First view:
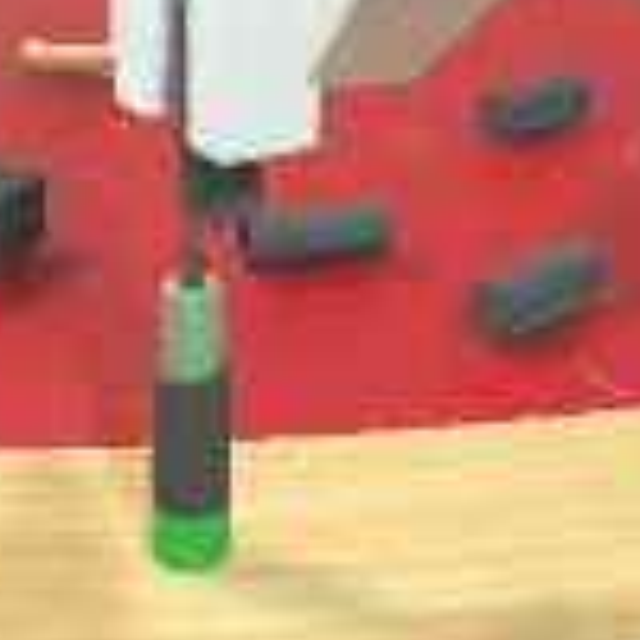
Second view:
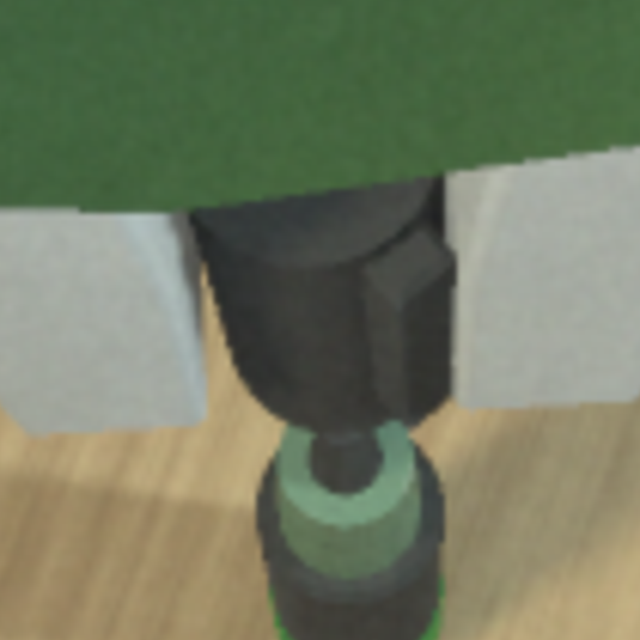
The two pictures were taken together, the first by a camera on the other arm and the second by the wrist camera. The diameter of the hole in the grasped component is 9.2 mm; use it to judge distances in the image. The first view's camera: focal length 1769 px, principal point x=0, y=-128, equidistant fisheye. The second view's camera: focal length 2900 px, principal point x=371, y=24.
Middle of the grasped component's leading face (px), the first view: x=220, y=210
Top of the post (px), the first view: x=192, y=231
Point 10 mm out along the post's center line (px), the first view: x=191, y=164
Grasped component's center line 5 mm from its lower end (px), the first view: x=220, y=176
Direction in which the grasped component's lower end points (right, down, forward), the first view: [0.05, 0.98, 0.18]
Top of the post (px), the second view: x=342, y=421
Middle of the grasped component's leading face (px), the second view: x=338, y=327
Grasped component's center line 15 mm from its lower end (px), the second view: x=323, y=241
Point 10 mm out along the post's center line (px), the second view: x=337, y=371
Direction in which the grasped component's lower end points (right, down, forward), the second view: [0.04, 0.37, 0.93]
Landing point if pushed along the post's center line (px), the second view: x=339, y=339
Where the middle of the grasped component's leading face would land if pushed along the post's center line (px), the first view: x=220, y=225
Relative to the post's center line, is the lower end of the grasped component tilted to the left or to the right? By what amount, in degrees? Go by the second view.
Right, 1 deg
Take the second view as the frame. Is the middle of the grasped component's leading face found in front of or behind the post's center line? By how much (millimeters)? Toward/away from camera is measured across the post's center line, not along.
Behind, 4.5 mm
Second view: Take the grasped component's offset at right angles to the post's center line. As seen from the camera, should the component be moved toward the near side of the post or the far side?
near
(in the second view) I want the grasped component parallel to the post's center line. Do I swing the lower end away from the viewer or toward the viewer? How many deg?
0 deg
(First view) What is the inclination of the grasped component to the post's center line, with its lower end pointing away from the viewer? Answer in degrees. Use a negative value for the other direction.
-1
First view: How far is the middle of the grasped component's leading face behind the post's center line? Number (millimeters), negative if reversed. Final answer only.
2.2
